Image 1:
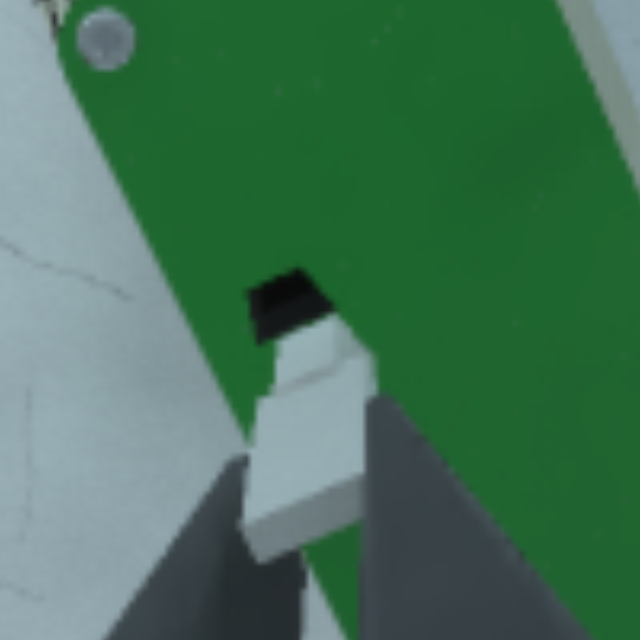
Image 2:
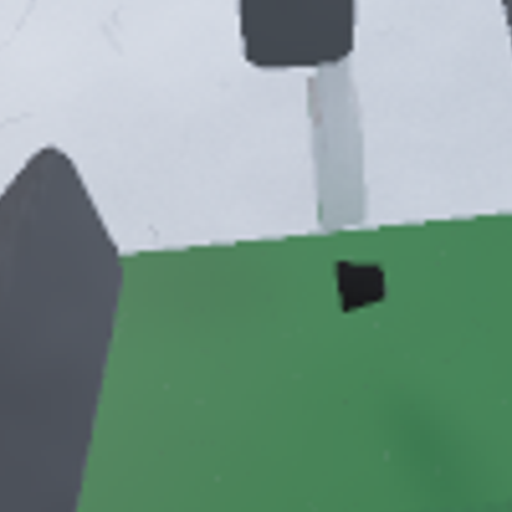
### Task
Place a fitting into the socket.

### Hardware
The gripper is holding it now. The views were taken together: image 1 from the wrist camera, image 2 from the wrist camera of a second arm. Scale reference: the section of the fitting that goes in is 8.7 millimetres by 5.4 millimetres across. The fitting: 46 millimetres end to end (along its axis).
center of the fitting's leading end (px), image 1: (319, 351)
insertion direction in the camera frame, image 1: [-0.02, -0.27, 0.96]
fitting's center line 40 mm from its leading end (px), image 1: (312, 490)
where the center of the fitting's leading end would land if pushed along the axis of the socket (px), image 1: (321, 311)
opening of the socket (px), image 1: (285, 303)
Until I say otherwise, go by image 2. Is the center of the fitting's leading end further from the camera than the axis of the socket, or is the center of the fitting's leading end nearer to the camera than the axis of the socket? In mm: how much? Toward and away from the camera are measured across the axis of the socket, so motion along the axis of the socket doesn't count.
nearer, 3.1 mm
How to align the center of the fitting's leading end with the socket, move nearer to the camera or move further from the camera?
further
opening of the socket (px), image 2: (361, 284)
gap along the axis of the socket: 15.5 mm
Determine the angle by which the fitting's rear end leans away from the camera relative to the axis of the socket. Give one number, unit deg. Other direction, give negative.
0
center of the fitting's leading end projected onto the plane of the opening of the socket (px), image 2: (345, 303)
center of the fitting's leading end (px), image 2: (340, 208)
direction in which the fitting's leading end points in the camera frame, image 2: [0.04, 0.79, 0.62]
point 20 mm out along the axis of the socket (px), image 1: (278, 356)
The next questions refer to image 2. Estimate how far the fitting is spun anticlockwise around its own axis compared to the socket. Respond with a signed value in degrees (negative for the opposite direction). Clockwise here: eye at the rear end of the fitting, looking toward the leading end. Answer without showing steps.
0
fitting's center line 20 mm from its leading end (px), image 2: (332, 75)
